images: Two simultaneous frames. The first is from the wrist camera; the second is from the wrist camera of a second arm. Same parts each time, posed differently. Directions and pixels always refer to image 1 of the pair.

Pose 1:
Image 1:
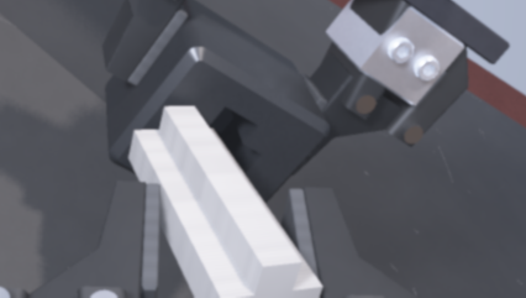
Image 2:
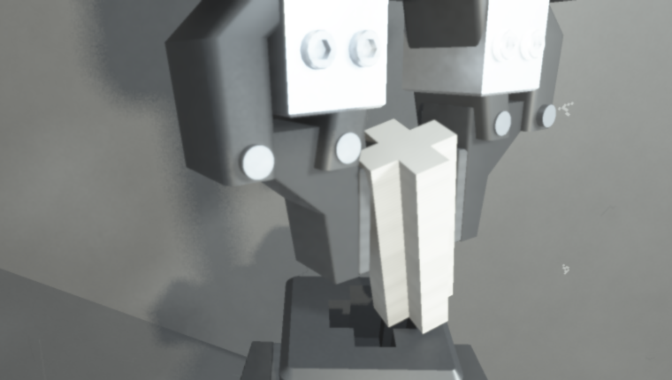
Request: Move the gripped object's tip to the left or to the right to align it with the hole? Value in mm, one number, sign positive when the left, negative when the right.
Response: -7.8

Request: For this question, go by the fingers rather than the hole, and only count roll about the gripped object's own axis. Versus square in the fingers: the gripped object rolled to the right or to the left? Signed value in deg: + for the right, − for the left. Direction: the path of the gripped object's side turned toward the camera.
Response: 9

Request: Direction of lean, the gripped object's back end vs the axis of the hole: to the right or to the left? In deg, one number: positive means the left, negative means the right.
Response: -12

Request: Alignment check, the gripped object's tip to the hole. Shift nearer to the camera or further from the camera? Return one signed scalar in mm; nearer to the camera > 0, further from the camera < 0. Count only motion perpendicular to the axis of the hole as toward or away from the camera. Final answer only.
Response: -5.5

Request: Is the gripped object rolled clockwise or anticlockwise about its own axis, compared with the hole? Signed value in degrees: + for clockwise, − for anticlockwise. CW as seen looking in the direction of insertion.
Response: -24

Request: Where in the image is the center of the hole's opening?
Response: (213, 149)

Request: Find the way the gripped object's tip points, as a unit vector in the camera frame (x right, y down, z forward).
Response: [-0.33, -0.39, 0.86]

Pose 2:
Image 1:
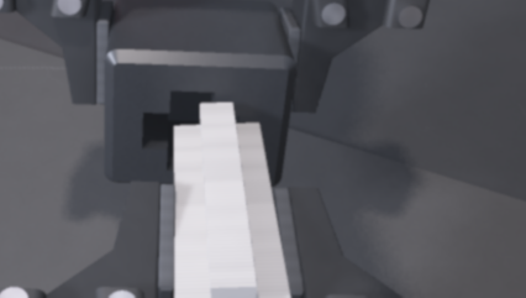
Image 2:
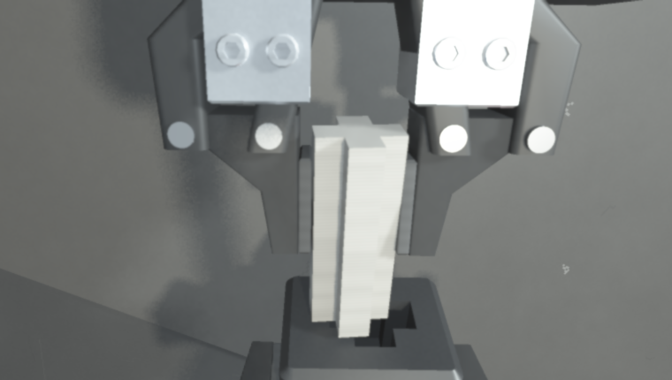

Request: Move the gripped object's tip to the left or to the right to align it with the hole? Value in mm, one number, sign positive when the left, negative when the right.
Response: 5.1

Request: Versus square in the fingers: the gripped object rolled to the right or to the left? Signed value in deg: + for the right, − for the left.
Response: -5

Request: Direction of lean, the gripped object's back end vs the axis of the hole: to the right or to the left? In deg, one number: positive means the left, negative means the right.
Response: 0

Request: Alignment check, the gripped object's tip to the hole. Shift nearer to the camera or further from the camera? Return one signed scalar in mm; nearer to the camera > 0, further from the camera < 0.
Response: 1.0

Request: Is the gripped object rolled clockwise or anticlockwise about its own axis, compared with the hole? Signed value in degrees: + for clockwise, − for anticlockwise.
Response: -5

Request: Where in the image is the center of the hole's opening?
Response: (190, 132)

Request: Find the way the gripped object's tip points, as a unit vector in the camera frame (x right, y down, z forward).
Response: [0.00, -0.47, 0.88]

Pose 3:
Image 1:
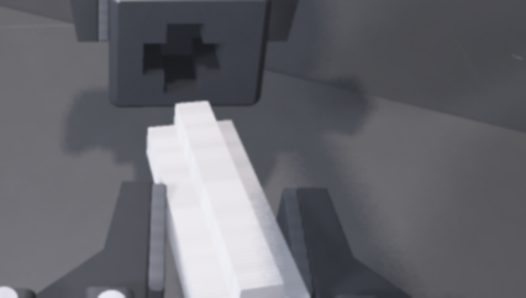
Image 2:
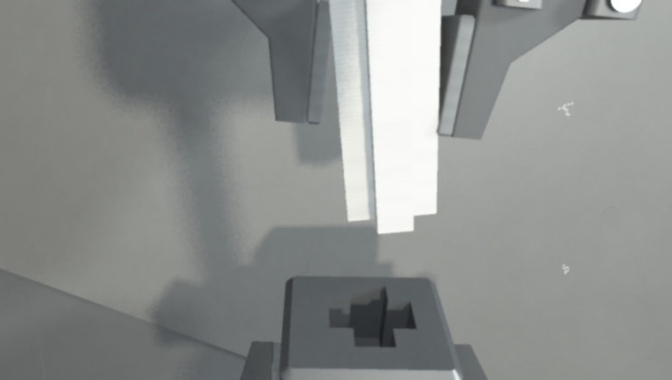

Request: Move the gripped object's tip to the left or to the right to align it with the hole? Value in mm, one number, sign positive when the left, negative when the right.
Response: -1.8

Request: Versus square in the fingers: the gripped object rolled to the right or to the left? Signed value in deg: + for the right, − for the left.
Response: 0

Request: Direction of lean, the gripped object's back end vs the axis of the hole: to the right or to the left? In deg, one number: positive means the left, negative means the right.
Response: -6

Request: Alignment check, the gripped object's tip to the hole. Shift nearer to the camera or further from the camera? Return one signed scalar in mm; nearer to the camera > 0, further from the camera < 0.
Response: 1.0

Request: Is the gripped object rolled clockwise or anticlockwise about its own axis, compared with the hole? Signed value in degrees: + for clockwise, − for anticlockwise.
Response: 0

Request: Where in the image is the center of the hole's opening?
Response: (183, 59)

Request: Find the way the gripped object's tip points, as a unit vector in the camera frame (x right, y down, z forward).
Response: [-0.20, -0.48, 0.86]

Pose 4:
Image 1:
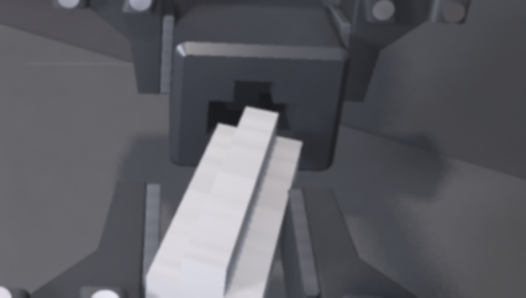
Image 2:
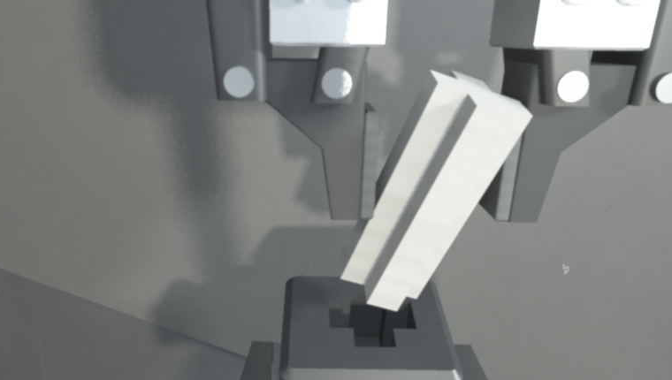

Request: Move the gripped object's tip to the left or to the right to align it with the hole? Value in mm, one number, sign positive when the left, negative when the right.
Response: 0.3

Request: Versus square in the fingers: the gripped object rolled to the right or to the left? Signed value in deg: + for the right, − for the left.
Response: 0

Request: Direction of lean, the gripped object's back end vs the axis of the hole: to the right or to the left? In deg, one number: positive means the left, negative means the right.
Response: 17

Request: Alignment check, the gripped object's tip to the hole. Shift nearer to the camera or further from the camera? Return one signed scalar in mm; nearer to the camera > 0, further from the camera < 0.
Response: -1.7

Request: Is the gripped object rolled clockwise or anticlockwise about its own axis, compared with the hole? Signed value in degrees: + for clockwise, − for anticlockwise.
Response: 0

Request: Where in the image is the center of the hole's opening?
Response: (251, 119)

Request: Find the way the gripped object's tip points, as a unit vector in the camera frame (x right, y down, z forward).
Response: [0.31, -0.36, 0.88]
